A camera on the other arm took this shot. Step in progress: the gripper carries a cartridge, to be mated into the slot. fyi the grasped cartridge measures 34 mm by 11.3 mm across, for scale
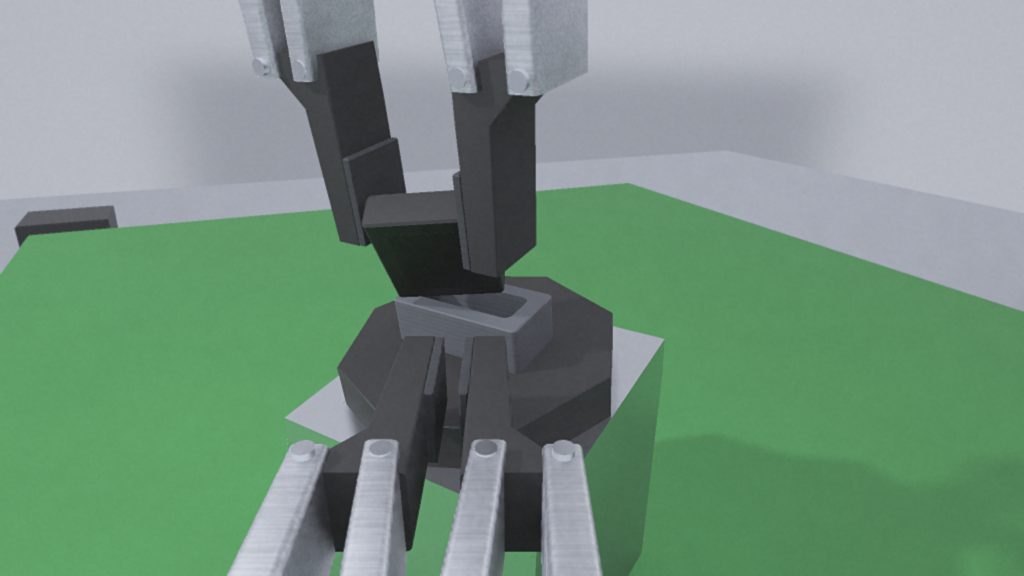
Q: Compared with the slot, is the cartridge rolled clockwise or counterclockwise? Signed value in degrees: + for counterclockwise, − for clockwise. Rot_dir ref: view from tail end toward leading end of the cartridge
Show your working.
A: Across its leading end, its midline runs from (402, 283) to (503, 278)
Matched to the slot, that would run from (410, 264) to (496, 299)
So it's rolled about 27° counterclockwise
Answer: +27
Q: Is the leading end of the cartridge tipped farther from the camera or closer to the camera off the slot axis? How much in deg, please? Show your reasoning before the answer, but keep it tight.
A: If it were straight, the cartridge would be seen about 62° from end-on
It's seen about 35° from end-on
Its tail end leans 62 - 35 = 27° closer to the camera, so its leading end points farther from the camera
Answer: Farther, 27°
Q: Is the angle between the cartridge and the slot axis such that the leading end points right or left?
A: Right
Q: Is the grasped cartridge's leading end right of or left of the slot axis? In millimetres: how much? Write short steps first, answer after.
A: Leading end at (452, 281), slot at (471, 296)
Gap along the axis ≈ 5.6 mm
Pushed straight in, it lands at (454, 296)
Its miss has a component of 17.1 px left
Scale that way ≈ 3.13 px/mm
Offset = 17.1 / 3.13 = 5.5 mm
Answer: Left, 5.5 mm
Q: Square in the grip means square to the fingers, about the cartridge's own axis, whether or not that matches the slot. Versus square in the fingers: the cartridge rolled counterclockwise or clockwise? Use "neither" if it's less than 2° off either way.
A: Counterclockwise
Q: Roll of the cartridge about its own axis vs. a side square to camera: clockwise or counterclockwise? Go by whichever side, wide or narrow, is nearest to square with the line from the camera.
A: Clockwise
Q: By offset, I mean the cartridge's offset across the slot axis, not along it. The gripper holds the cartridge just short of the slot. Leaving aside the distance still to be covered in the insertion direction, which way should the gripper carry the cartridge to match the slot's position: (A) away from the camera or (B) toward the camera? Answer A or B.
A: B
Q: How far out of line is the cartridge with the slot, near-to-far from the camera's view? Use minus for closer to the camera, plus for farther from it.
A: +1.6 mm
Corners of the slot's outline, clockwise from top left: (415, 294), (439, 277), (530, 299), (508, 319)
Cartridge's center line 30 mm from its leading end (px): (430, 222)
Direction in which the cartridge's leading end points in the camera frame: [0.13, 0.53, 0.84]
